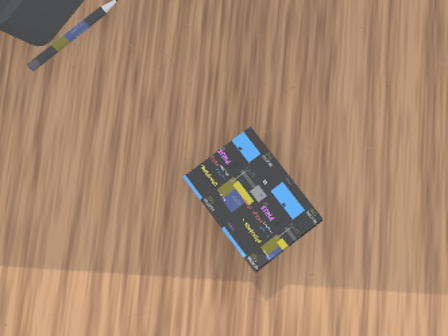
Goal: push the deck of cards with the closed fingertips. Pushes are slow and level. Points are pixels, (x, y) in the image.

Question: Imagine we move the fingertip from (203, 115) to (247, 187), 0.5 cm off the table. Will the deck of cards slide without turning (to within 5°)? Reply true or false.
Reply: true
